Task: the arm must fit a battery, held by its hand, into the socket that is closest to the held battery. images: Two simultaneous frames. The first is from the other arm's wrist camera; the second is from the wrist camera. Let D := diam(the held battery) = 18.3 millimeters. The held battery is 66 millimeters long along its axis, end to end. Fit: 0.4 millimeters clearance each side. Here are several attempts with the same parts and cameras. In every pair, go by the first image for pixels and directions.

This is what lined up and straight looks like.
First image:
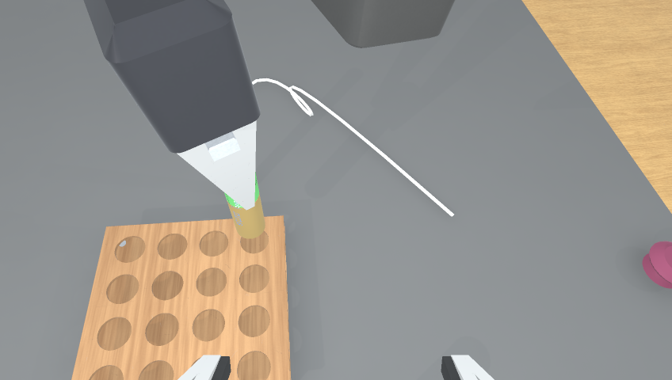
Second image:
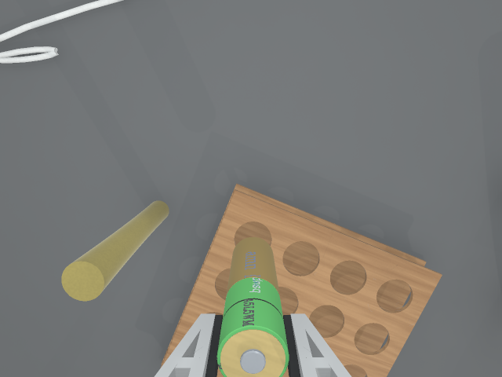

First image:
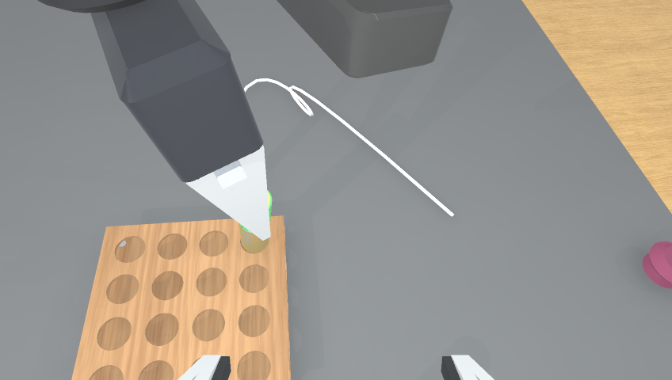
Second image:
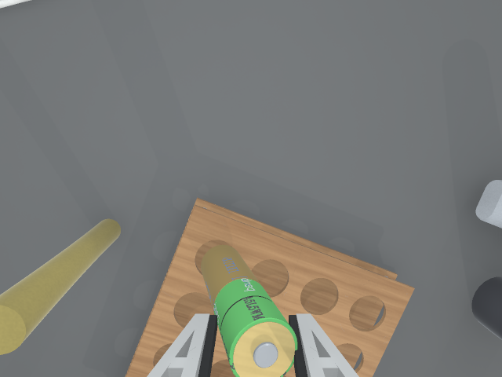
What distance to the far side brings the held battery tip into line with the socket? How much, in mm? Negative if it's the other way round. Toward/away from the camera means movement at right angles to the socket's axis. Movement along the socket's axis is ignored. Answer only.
2.4
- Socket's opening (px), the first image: [254, 240]
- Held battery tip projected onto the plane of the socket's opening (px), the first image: [256, 243]

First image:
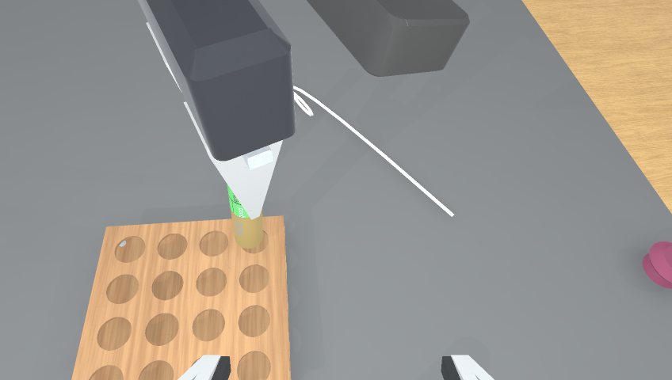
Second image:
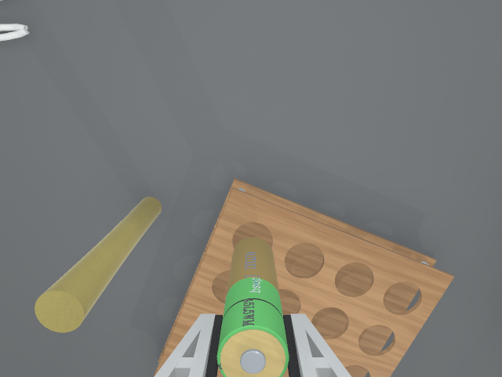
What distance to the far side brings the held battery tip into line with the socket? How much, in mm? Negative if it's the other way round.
0.6
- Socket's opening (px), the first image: [254, 240]
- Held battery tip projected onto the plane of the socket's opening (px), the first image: [250, 242]

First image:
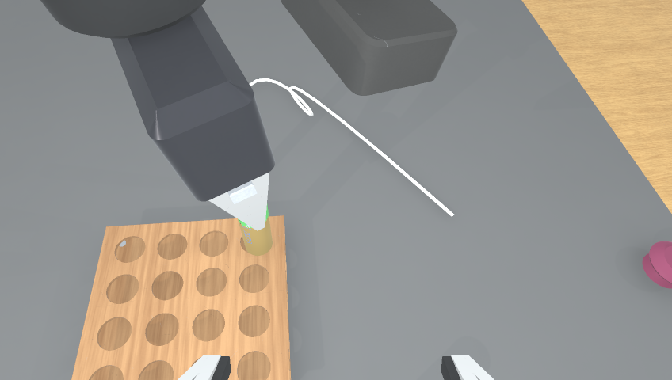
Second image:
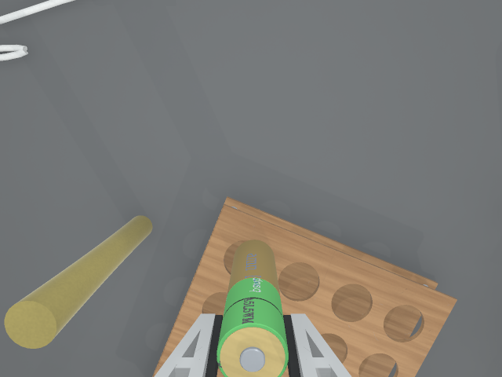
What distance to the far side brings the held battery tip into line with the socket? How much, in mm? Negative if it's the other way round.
4.0
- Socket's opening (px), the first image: [254, 240]
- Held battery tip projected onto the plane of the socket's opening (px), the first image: [259, 244]
